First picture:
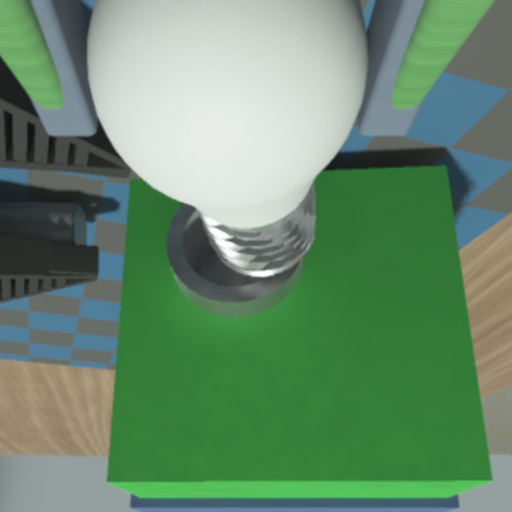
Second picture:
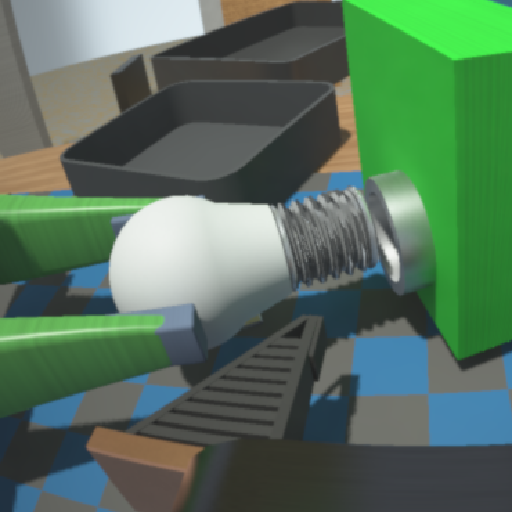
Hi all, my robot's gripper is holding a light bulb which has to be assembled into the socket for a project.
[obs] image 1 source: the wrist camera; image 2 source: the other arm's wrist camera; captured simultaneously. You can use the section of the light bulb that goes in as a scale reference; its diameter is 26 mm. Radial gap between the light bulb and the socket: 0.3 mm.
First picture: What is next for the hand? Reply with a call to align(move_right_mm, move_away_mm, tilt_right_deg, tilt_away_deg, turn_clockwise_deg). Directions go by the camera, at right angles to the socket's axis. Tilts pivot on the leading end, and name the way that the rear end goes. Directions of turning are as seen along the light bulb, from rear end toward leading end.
align(-7.0, 0.6, 5, 3, 0)
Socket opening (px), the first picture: (234, 238)
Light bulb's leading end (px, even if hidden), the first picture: (262, 230)
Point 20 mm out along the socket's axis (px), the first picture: (229, 191)
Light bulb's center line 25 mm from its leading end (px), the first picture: (250, 172)
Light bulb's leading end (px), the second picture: (363, 227)
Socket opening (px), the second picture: (383, 237)
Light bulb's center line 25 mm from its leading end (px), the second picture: (281, 248)
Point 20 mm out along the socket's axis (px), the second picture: (315, 255)
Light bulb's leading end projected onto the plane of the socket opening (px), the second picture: (375, 223)
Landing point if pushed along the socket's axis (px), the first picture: (262, 238)
